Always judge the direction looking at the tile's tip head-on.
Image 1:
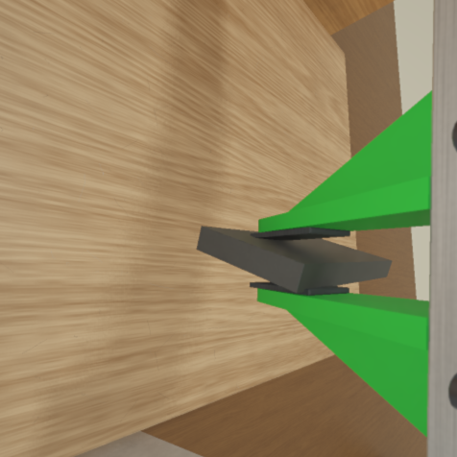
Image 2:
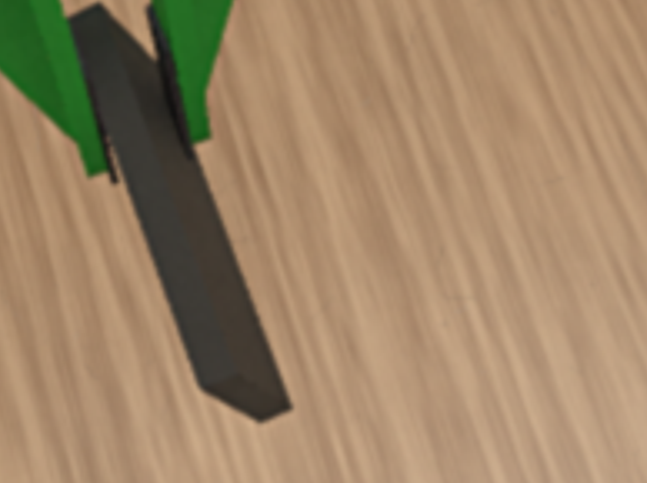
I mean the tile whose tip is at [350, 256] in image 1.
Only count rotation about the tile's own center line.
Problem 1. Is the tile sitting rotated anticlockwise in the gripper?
Yes
